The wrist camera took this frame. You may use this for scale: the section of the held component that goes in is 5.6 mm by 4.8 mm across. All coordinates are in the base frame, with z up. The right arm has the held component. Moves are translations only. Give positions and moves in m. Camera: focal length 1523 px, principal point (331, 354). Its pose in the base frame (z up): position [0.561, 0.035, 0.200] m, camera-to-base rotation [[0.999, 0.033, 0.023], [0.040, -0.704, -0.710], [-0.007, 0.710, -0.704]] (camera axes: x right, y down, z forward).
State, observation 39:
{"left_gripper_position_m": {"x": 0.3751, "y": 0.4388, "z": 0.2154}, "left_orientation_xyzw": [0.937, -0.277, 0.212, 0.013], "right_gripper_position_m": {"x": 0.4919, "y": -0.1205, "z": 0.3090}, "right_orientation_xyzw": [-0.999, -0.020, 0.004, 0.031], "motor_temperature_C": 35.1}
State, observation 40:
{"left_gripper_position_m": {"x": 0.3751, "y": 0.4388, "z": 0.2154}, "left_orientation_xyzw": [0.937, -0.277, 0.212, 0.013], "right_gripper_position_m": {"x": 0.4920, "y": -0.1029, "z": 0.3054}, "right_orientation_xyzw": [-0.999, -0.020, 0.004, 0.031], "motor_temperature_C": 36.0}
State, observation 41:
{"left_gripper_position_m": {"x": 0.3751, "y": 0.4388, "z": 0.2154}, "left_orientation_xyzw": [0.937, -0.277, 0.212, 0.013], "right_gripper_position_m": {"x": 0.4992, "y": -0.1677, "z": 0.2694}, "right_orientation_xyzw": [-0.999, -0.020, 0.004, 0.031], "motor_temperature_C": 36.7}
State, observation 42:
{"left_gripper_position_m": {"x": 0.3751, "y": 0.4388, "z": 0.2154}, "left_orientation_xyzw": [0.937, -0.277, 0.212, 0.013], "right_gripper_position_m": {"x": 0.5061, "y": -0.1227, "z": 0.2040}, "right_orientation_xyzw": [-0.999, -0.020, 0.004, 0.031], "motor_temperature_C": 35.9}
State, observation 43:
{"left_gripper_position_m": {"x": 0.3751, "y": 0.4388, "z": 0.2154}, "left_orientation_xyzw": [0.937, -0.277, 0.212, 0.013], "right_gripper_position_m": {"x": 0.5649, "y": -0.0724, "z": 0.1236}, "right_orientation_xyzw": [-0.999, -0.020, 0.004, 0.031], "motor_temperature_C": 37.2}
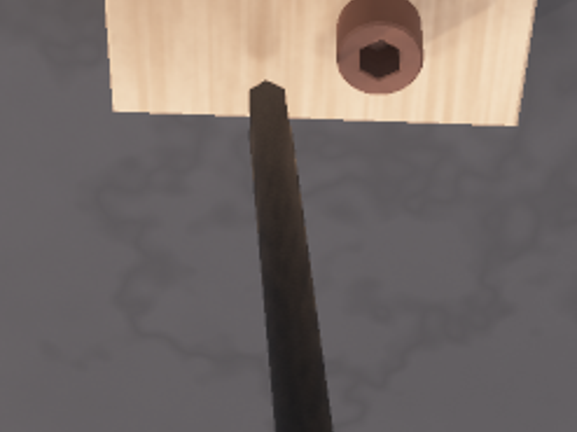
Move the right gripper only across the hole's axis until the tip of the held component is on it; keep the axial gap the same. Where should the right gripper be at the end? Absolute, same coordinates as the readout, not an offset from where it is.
{"x": 0.5797, "y": -0.0676, "z": 0.1236}
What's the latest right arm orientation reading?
[-0.999, -0.020, 0.004, 0.031]
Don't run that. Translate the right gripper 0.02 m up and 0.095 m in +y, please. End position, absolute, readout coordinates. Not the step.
{"x": 0.5649, "y": 0.0226, "z": 0.1436}
